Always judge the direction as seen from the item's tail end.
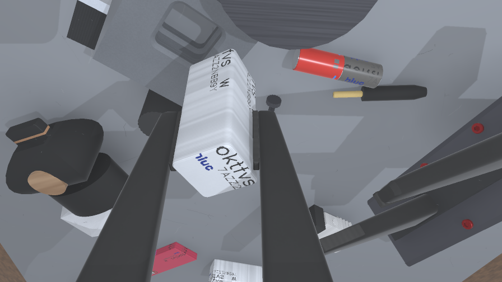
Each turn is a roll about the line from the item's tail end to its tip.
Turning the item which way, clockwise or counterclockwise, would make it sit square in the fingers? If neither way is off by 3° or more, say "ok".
clockwise
